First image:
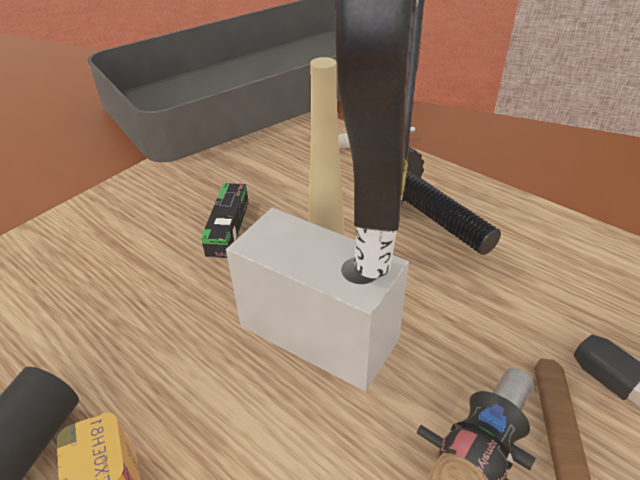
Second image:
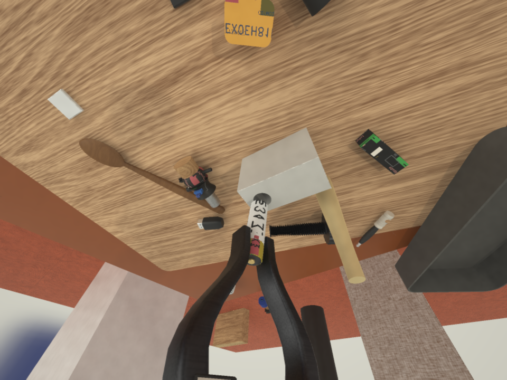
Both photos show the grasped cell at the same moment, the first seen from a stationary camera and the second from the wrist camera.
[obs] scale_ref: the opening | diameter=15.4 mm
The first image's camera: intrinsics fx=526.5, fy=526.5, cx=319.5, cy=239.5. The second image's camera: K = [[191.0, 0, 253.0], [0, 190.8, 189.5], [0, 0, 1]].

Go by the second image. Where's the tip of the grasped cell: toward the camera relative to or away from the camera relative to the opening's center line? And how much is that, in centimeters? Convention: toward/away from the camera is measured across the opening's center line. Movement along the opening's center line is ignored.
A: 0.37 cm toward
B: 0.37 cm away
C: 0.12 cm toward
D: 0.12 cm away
B
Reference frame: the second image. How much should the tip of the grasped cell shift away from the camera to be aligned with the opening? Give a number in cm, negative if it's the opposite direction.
-0.37
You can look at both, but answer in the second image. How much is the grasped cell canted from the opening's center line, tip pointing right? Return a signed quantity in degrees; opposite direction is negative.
5.0
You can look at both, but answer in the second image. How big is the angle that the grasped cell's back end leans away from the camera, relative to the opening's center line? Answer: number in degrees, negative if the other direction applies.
-0.7
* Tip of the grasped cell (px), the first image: [372, 264]
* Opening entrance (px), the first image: [360, 270]
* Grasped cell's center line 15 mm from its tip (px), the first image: [375, 237]
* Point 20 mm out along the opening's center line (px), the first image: [362, 231]
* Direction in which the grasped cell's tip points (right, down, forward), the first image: [-0.01, 0.69, 0.73]
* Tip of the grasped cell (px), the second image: [259, 205]
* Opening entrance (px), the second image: [262, 199]
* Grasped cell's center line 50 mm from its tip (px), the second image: [251, 260]
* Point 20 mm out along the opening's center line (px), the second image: [262, 217]
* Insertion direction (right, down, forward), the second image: [0.04, -0.65, 0.76]
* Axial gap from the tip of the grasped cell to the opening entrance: 0.36 cm
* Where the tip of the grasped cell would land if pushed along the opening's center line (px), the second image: [259, 202]
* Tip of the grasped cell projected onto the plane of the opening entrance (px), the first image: [371, 270]
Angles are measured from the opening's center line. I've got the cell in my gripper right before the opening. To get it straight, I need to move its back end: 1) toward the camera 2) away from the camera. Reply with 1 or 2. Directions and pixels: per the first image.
2
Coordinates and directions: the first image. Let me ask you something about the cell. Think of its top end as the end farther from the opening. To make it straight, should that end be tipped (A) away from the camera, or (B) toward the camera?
A
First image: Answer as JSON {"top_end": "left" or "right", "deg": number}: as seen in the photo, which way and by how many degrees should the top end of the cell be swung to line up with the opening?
{"top_end": "left", "deg": 2.2}
